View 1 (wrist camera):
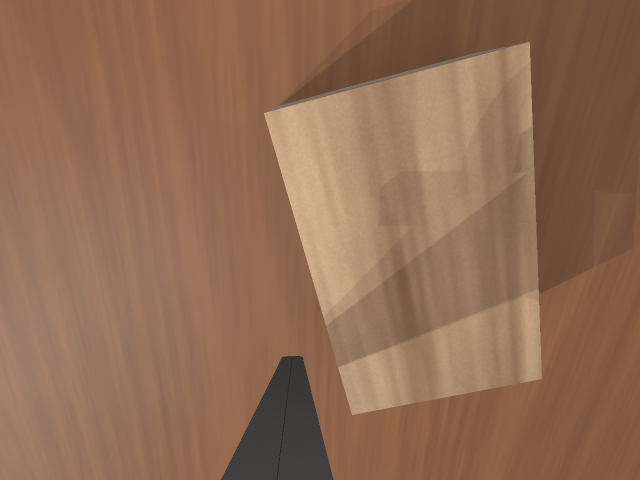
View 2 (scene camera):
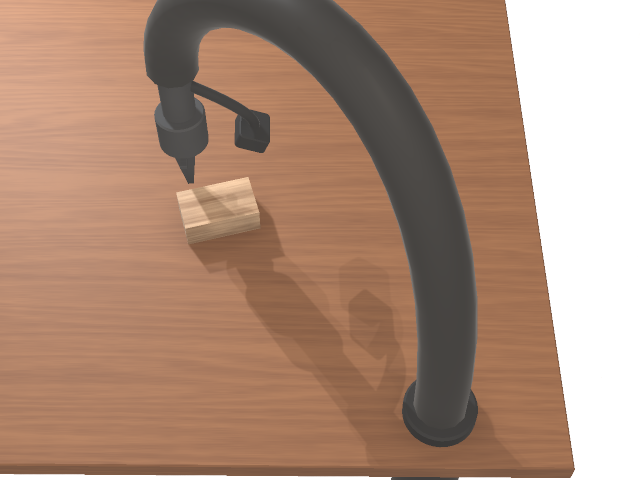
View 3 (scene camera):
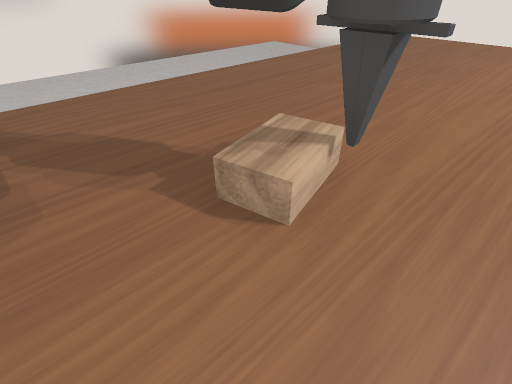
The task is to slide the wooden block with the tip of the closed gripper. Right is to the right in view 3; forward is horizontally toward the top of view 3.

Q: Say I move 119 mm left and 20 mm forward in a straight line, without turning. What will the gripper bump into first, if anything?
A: The wooden block
